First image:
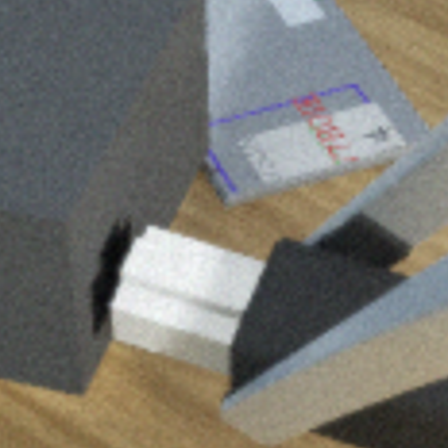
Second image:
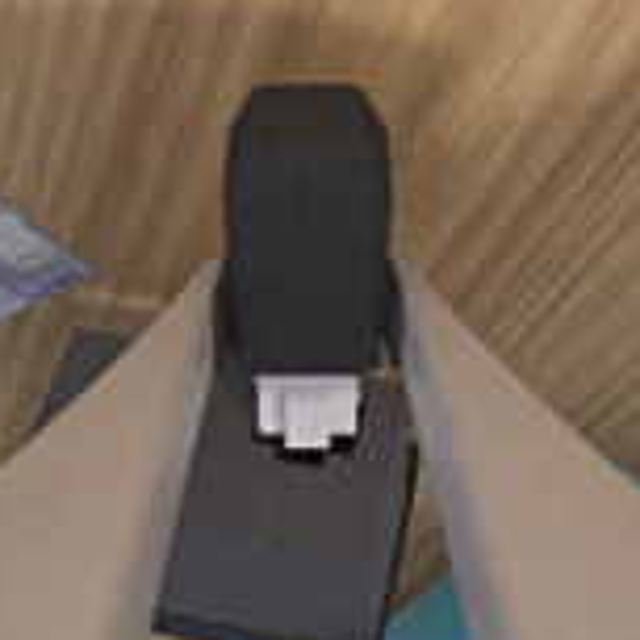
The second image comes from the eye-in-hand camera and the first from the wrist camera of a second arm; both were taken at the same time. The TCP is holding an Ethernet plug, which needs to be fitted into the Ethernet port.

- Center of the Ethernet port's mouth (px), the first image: (111,277)
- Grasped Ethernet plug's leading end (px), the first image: (129,281)
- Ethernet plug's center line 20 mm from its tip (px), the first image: (295,334)
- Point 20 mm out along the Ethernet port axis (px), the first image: (279,311)
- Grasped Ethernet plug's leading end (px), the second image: (307,413)
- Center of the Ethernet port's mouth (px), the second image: (308,423)
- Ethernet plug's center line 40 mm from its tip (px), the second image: (307,163)
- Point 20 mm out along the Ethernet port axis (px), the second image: (297,328)
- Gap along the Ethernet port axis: 2 mm
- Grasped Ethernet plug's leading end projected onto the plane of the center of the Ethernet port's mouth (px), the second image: (308,422)
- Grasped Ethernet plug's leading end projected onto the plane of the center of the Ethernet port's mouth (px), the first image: (111,278)
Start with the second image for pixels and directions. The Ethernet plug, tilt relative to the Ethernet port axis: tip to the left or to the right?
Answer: Left
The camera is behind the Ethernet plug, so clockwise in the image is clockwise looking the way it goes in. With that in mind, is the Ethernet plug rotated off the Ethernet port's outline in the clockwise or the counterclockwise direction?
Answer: It's rotated off in the counterclockwise direction.
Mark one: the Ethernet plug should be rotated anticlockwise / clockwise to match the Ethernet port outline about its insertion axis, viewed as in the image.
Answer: clockwise
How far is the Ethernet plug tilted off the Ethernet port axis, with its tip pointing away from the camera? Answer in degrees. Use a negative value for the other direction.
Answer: -5
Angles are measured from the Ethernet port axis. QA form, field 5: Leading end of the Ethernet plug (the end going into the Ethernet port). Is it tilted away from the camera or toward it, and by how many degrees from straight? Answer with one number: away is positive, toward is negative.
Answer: -5°
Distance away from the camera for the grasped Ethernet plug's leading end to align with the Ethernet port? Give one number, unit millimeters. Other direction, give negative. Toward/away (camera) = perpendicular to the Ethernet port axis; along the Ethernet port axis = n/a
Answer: 0
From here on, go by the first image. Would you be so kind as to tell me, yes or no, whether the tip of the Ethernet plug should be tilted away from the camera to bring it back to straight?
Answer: Yes
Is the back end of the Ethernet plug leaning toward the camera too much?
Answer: No
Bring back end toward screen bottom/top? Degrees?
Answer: Toward screen top, 6°
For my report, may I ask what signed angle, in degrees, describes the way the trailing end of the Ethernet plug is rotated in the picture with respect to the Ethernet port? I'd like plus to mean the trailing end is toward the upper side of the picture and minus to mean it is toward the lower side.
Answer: -6°
